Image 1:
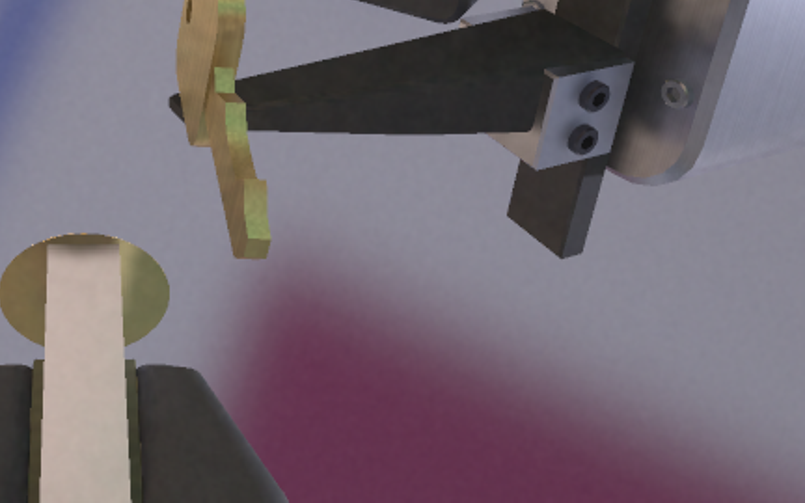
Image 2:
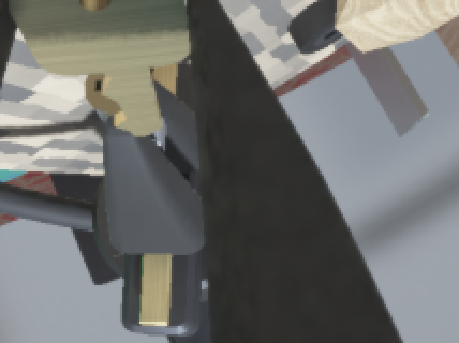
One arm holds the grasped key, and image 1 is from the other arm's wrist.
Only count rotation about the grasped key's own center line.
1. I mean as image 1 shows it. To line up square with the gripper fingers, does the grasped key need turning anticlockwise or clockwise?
Anticlockwise
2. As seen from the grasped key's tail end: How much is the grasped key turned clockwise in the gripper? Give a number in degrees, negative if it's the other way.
-3
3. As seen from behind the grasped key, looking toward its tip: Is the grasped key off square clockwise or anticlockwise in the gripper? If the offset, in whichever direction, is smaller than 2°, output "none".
Anticlockwise
